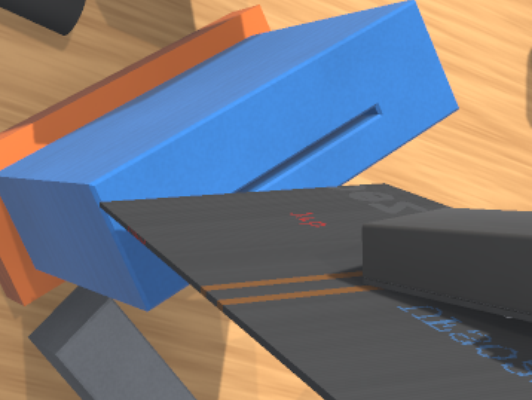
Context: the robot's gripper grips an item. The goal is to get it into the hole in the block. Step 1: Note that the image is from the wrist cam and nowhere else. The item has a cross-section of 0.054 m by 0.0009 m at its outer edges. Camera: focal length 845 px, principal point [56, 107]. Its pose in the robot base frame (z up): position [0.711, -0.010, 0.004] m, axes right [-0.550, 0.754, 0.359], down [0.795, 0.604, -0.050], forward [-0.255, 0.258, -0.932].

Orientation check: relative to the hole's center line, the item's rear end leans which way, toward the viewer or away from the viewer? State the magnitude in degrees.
6 deg toward

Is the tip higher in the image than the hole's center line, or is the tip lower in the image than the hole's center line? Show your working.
Tip at [248, 194], hole at [275, 174]
Gap along the axis ≈ 6.6 mm
Pushed straight in, it lands at [227, 192]
Its miss has a component of 20.9 px toward the bottom of the picture
Scale that way ≈ 5.47 px/mm
Offset = 20.9 / 5.47 = 3.8 mm
Final answer: Lower

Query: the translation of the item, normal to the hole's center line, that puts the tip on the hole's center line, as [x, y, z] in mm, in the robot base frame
[-8.7, 6.5, 0.0]

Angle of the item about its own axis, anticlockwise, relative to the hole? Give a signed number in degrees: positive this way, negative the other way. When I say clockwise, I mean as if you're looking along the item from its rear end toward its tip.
-23

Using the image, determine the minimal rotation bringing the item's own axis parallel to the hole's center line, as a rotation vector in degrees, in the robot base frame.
[1, -13, 0]

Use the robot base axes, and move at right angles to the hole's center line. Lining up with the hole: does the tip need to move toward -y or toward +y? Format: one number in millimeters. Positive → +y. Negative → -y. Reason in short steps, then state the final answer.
Move toward the bottom of the picture ≈ -3.8 mm, along [0.84, 0.54, 0.00]
Move away from the viewer ≈ 10.2 mm, along [-0.54, 0.84, 0.00]
y: -3.8 × 0.54 + 10.2 × 0.84 = 6.5 mm
Final answer: 6.5

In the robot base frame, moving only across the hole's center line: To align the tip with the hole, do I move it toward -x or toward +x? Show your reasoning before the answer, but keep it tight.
Move toward the bottom of the picture ≈ -3.8 mm, along [0.84, 0.54, 0.00]
Move away from the viewer ≈ 10.2 mm, along [-0.54, 0.84, 0.00]
x: -3.8 × 0.84 + 10.2 × -0.54 = -8.7 mm
Final answer: -x

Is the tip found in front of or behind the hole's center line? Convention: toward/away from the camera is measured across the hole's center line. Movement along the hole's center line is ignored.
In front

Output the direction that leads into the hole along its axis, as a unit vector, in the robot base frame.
[0.00, 0.00, -1.00]

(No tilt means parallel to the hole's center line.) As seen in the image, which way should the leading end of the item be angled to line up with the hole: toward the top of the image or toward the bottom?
bottom
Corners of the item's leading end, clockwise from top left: [107, 201], [377, 183], [377, 188], [107, 206]
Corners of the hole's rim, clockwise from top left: [159, 240], [374, 107], [378, 115], [163, 249]
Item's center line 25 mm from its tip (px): [327, 235]
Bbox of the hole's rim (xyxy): [159, 107, 378, 249]
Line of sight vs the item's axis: 30 deg
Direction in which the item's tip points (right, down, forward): [-0.24, -0.14, 0.96]
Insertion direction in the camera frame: [-0.36, 0.05, 0.93]
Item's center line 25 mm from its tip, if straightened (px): [345, 202]
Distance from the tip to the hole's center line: 10.9 mm
